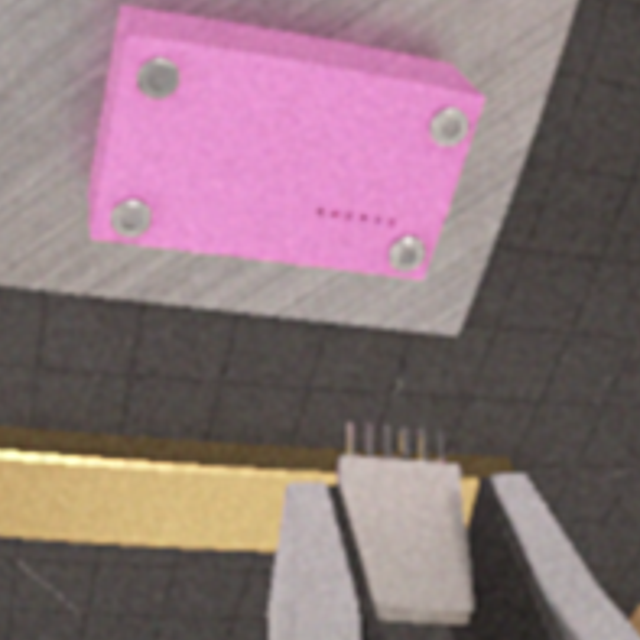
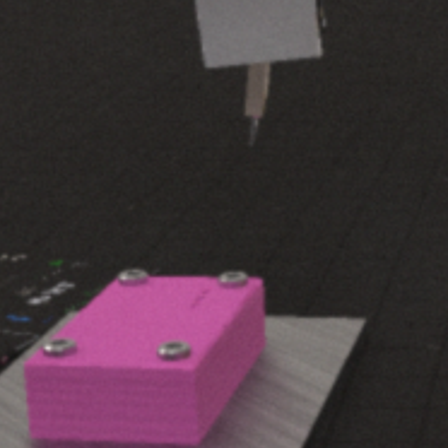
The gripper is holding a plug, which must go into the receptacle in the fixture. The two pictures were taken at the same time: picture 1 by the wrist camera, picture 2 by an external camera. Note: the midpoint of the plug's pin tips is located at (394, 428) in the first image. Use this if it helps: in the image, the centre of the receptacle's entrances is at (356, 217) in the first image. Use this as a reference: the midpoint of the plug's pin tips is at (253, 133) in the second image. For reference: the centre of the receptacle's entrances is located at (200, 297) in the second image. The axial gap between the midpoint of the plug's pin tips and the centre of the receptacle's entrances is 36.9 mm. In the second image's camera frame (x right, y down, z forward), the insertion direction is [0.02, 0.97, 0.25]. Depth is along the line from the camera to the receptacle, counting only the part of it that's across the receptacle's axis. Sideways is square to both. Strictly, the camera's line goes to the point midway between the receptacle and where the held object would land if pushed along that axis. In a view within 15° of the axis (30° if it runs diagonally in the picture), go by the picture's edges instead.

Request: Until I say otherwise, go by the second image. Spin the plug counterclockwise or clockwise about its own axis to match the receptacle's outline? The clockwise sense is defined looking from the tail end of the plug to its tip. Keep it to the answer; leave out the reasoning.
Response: clockwise
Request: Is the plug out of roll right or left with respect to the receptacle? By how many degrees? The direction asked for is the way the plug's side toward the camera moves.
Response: right, 9.2 deg
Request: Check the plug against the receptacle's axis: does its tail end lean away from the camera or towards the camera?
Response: towards
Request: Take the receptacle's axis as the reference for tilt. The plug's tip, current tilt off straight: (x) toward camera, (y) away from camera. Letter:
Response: y
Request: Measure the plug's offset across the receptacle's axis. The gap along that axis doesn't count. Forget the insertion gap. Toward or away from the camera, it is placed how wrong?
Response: Too much toward the camera
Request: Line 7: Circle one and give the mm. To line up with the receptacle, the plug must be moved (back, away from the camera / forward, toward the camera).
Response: Back, away from the camera, 3.5 mm
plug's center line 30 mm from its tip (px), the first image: (405, 611)
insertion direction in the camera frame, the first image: [-0.05, -0.53, 0.85]
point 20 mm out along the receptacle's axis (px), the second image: (195, 209)
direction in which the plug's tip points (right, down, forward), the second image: [-0.12, 0.89, 0.43]
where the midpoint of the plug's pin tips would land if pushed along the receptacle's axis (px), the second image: (261, 299)
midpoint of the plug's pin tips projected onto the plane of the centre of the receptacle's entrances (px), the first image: (335, 288)
